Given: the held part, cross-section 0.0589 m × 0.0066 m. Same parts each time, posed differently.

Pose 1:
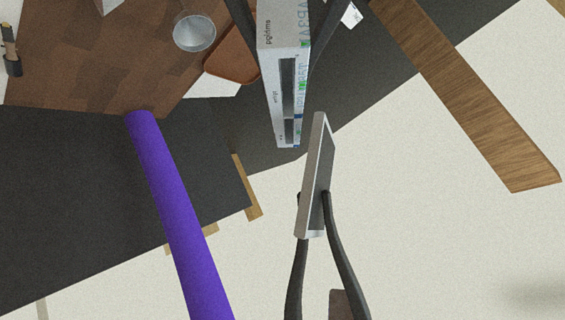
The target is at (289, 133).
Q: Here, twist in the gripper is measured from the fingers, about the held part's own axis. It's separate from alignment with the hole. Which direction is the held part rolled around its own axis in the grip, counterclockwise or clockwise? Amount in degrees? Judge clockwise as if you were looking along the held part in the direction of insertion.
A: 0°

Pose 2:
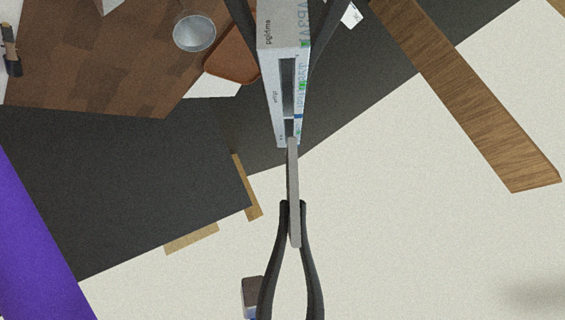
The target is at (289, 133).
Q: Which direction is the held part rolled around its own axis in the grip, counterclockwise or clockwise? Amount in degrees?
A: counterclockwise, 16°

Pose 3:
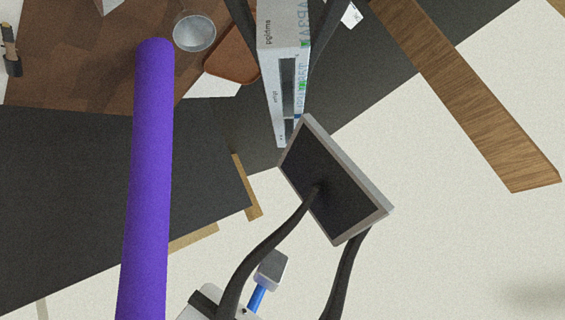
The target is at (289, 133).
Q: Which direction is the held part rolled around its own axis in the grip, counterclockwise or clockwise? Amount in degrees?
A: clockwise, 5°

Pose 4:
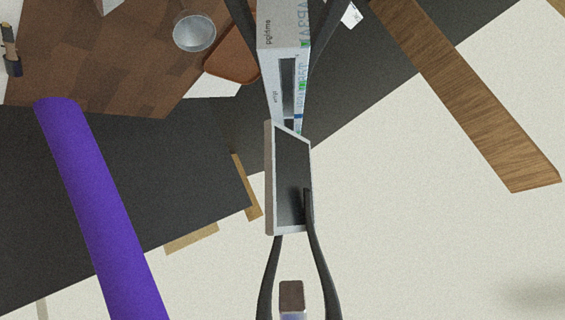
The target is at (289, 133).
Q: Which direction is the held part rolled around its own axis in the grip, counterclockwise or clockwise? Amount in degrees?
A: counterclockwise, 31°
